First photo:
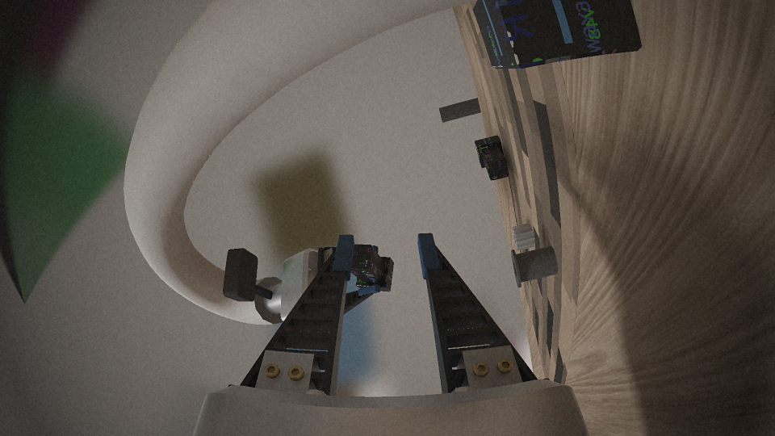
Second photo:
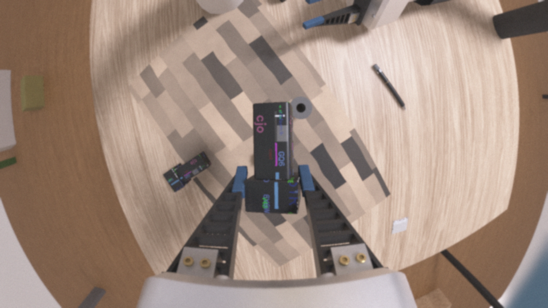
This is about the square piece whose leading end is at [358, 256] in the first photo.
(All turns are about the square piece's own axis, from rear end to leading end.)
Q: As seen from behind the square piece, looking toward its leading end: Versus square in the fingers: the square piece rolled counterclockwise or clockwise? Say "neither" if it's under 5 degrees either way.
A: counterclockwise

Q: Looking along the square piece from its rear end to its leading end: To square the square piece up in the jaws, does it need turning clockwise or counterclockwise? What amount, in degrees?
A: clockwise, 11 degrees
